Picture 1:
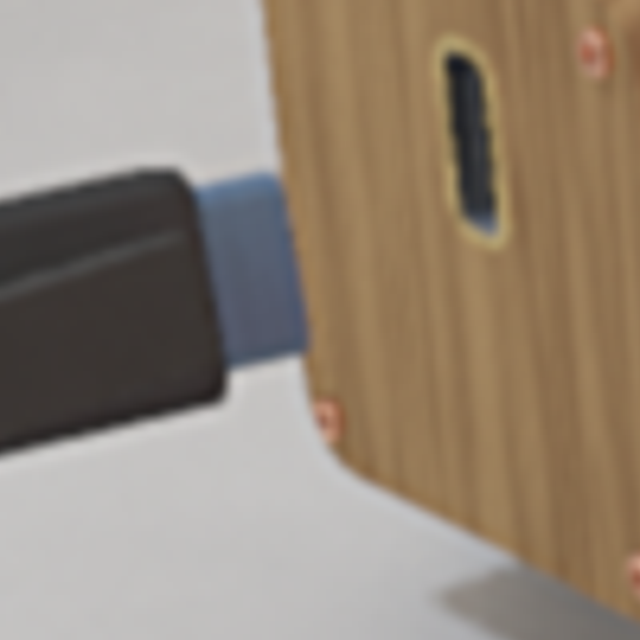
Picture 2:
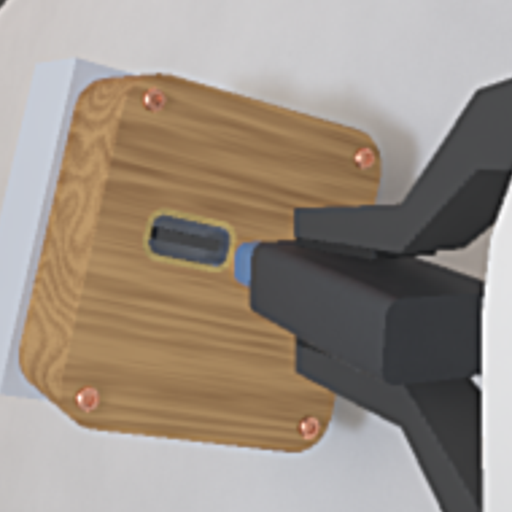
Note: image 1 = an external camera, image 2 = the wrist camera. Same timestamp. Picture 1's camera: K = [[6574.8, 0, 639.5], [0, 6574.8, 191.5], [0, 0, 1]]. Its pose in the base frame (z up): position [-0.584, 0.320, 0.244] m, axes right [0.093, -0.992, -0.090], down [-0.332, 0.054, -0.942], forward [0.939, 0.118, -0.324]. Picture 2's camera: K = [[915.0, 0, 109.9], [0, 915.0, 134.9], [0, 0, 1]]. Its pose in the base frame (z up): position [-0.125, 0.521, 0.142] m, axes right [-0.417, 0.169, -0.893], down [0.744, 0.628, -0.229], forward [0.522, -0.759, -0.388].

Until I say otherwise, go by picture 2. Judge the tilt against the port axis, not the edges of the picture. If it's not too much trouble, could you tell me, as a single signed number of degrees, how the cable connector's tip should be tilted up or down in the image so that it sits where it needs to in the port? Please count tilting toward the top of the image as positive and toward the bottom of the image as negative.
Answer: -5°

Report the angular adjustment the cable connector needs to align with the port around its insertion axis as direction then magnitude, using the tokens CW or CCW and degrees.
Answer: CW 13

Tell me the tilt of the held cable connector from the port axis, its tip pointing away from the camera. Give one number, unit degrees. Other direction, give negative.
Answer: +1

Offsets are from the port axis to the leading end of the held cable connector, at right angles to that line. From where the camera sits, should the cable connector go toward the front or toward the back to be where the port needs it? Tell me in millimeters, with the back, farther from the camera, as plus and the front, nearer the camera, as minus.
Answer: -5.8 mm

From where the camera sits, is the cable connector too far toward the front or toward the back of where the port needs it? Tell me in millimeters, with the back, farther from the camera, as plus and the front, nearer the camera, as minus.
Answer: +5.8 mm
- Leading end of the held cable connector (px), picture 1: (283, 262)
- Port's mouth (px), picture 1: (471, 142)
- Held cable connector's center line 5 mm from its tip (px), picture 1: (232, 274)
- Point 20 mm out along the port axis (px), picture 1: (281, 198)
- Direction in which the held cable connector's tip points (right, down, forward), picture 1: [0.88, -0.20, 0.43]
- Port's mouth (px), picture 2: (190, 240)
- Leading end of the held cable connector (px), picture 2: (277, 261)
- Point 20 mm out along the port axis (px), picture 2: (246, 256)
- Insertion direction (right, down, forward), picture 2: [-0.39, -0.02, 0.92]
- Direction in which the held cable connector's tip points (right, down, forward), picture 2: [-0.35, -0.10, 0.93]
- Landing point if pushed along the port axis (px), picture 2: (216, 244)
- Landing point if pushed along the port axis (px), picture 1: (480, 204)

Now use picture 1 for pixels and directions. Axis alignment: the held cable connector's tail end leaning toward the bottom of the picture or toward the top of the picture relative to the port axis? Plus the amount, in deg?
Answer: Up, 3°

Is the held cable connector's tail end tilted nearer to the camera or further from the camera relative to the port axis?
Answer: Further
